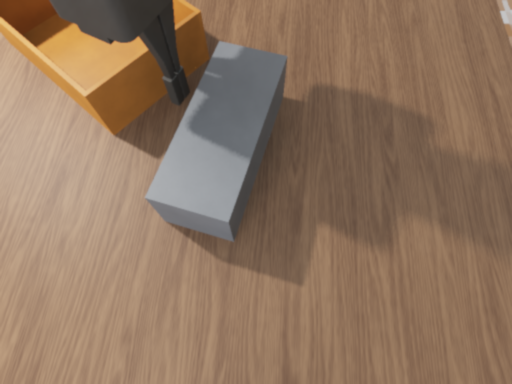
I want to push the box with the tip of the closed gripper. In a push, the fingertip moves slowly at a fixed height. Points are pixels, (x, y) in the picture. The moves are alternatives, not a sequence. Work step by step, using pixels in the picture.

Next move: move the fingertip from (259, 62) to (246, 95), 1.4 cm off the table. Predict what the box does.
Center of mass: (226, 138)
Looking along the push, its line passes 0.1 cm right of the center of mass.
That leaves almost no lever to turn it.
Answer: It slides along with almost no turn.

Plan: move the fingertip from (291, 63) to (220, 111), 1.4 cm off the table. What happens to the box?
Center of mass: (226, 138)
Looking along the push, its line passes 3.2 cm right of the center of mass.
Pushing on the right turns it counterclockwise.
Answer: It slides, and turns counterclockwise by about 15° (seen from above).

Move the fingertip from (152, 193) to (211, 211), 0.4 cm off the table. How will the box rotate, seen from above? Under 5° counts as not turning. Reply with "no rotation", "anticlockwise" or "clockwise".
Center of mass: (226, 138)
Looking along the push, its line passes 5.8 cm right of the center of mass.
Pushing on the right turns it counterclockwise.
Answer: anticlockwise

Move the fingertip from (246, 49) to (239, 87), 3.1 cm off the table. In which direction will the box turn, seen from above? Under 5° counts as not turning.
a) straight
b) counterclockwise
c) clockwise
Center of mass: (226, 138)
Looking along the push, its line passes 0.4 cm left of the center of mass.
That leaves almost no lever to turn it.
Answer: a

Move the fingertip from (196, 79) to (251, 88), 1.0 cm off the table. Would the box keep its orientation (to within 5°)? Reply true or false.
Center of mass: (226, 138)
Looking along the push, its line passes 6.8 cm left of the center of mass.
Pushing on the left turns it clockwise.
Answer: false
